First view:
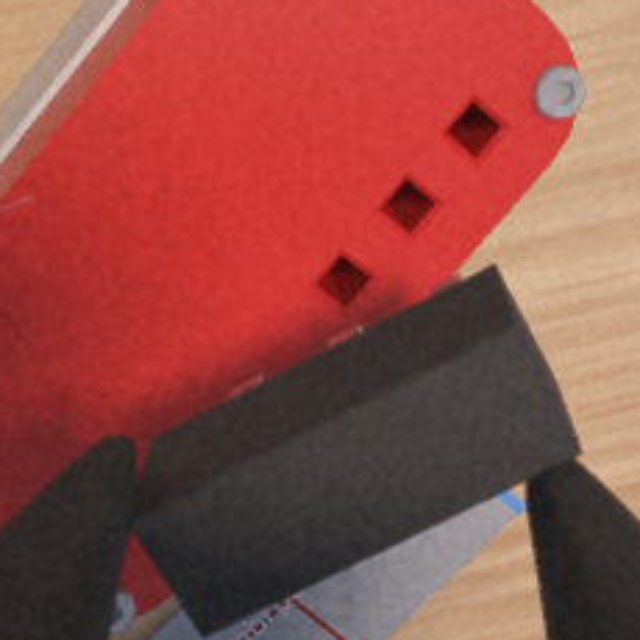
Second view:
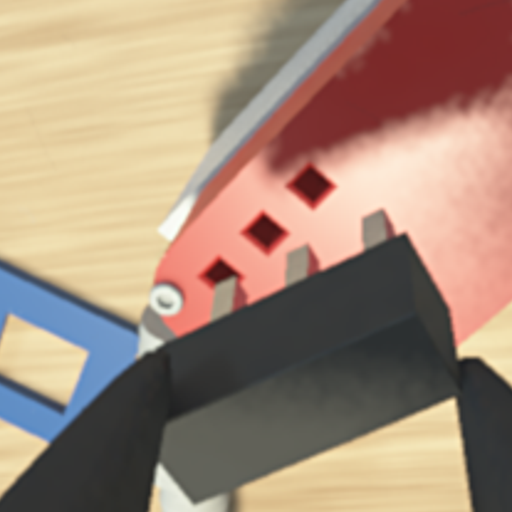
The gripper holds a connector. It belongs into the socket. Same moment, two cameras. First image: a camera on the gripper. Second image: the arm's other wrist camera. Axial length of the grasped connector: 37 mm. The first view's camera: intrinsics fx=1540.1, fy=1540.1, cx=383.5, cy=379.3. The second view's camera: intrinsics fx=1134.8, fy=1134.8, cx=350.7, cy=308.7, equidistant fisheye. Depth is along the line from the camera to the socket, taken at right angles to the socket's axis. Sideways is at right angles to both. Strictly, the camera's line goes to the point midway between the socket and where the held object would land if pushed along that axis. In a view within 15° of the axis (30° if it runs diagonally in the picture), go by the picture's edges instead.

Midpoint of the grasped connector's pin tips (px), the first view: (352, 345)
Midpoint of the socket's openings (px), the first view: (409, 208)
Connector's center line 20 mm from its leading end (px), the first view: (352, 414)
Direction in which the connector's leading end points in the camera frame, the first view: [-0.02, -0.35, 0.94]
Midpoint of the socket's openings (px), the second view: (264, 233)
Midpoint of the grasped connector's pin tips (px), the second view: (303, 257)
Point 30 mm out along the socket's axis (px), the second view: (223, 328)
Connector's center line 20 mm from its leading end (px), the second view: (300, 334)
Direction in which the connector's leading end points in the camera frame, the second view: [-0.02, -0.54, 0.84]
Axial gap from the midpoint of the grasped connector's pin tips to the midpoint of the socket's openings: 22.7 mm
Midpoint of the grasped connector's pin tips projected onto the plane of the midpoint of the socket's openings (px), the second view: (327, 190)
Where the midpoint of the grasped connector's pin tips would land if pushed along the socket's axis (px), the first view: (322, 280)
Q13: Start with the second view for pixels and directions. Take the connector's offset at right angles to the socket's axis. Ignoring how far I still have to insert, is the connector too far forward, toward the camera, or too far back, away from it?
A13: It's too far forward.
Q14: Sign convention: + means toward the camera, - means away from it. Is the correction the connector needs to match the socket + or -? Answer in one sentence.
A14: The correction is -.
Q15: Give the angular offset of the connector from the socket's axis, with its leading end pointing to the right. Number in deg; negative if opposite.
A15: -9
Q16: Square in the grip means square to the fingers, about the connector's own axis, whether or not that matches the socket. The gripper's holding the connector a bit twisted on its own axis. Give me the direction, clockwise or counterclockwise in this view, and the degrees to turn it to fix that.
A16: Clockwise, 30°
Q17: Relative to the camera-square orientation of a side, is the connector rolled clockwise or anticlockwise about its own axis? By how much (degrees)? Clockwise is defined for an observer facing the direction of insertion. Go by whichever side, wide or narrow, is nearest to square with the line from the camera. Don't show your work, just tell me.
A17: 31 deg anticlockwise
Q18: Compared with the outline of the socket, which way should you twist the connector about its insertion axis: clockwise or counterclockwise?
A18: Twist it counterclockwise.
